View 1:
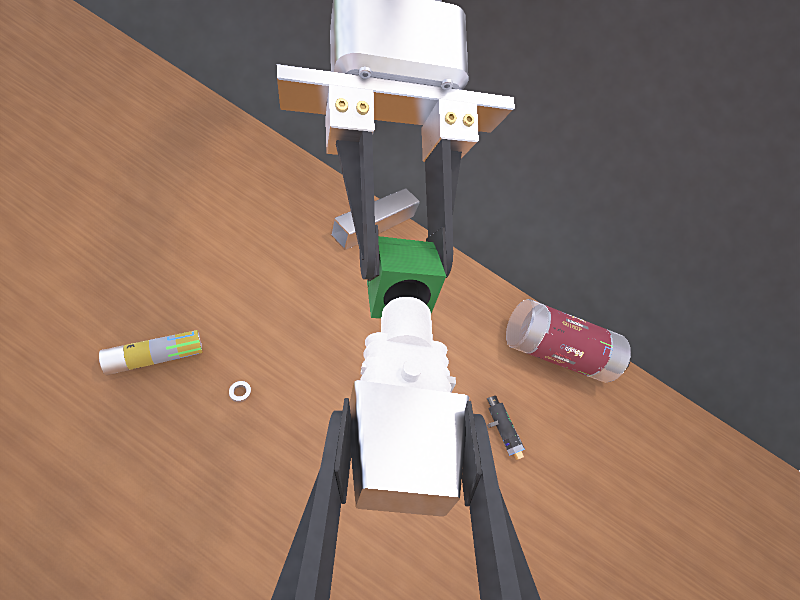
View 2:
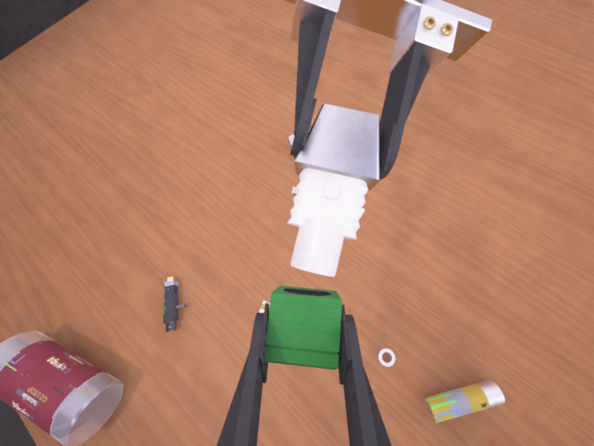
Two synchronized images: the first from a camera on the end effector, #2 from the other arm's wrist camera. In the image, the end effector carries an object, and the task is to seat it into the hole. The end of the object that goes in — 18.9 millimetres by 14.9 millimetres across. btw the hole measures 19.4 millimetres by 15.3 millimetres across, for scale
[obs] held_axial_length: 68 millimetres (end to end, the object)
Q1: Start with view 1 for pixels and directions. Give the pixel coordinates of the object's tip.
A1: (406, 314)

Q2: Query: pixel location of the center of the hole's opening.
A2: (407, 297)

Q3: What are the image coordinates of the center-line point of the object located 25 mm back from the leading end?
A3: (406, 365)

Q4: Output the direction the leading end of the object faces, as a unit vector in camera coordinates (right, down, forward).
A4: [0.01, -0.66, 0.75]

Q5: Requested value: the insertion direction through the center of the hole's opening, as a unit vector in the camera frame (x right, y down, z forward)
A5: [-0.14, -0.69, 0.71]

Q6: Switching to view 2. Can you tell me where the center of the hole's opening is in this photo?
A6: (307, 291)

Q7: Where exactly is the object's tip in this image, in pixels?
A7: (312, 271)

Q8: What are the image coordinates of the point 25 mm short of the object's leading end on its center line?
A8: (326, 212)

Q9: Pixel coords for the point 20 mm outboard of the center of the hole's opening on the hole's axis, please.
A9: (311, 242)

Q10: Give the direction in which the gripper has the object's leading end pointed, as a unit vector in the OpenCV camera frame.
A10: [-0.24, 0.97, -0.10]

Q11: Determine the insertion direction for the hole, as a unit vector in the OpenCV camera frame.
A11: [-0.08, 0.99, -0.12]

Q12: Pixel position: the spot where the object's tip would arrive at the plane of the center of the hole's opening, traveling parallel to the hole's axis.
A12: (310, 291)

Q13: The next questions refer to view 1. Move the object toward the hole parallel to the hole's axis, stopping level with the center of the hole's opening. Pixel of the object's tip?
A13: (403, 299)

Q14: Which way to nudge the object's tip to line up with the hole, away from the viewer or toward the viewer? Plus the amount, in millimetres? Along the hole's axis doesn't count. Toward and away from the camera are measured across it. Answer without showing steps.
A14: 0 mm

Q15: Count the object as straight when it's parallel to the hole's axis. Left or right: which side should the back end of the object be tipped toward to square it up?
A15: Right

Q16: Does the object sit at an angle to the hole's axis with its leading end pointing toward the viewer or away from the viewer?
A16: Away

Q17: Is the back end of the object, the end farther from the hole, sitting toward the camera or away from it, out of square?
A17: Toward the camera

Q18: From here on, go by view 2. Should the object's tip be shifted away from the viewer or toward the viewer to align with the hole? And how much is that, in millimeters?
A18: 1 mm toward
